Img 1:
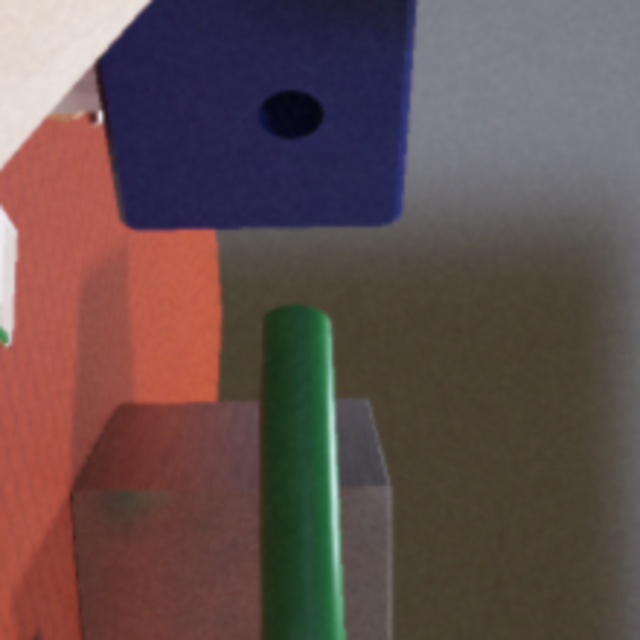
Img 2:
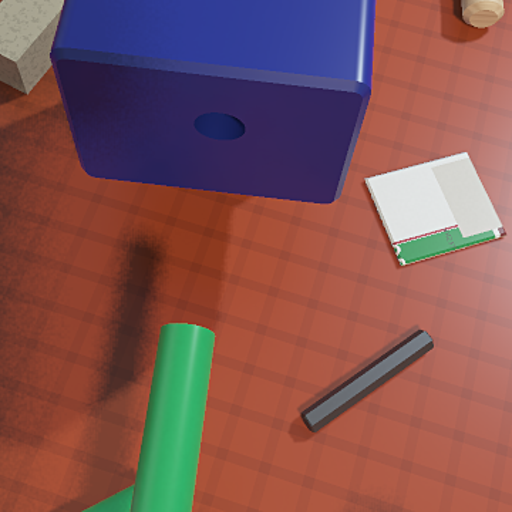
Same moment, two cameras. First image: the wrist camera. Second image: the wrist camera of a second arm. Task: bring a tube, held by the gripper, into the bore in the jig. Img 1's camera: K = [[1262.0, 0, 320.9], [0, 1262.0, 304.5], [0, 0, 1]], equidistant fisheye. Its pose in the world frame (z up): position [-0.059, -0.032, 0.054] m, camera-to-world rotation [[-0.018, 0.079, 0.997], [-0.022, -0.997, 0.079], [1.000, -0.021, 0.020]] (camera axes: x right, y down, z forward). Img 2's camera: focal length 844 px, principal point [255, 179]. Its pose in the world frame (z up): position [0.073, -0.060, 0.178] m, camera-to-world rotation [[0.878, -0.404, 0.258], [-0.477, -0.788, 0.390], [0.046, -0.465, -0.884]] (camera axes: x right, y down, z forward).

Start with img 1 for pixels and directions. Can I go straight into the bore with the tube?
Yes. It's lined up and straight, so slide it straight in.
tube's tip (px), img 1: [294, 327]
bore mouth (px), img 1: [290, 115]
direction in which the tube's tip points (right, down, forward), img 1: [-0.03, -0.77, 0.63]
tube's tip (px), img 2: [187, 332]
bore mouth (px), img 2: [219, 126]
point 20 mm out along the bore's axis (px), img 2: [203, 232]
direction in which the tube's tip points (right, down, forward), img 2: [0.11, -0.88, 0.47]
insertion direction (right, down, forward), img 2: [0.11, -0.88, 0.47]
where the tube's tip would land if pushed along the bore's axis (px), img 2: [218, 126]
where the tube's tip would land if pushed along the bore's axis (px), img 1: [290, 114]
